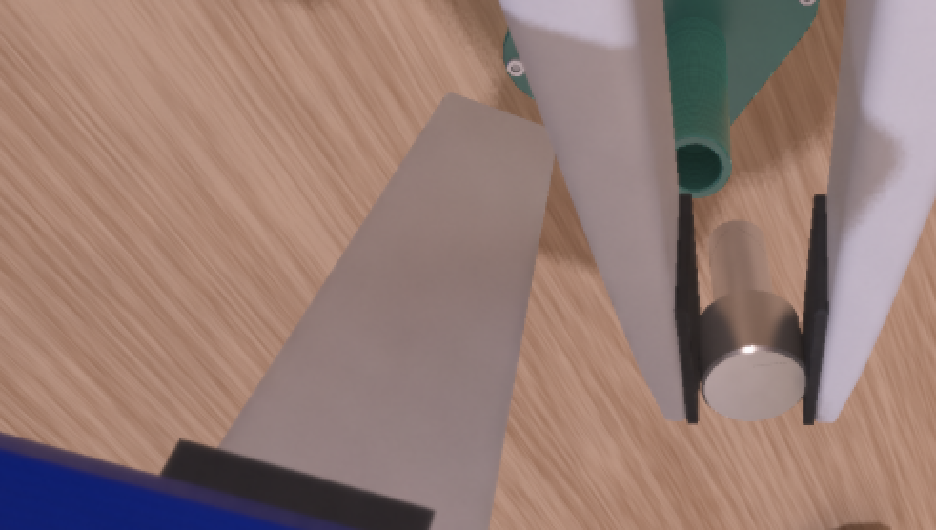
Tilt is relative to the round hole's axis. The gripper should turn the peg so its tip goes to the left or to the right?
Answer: So the tip goes to the right.
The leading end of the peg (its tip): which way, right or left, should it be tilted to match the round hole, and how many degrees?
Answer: Right, 3°
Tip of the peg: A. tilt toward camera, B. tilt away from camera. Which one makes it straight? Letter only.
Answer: B
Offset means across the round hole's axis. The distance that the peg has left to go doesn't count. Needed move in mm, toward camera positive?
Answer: -10.9 mm
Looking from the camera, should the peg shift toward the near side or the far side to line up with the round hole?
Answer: Far side
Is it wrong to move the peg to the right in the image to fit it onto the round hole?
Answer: Yes
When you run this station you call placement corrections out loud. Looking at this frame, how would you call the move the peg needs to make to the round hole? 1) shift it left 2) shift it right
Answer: 1
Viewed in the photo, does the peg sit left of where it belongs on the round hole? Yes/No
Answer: No
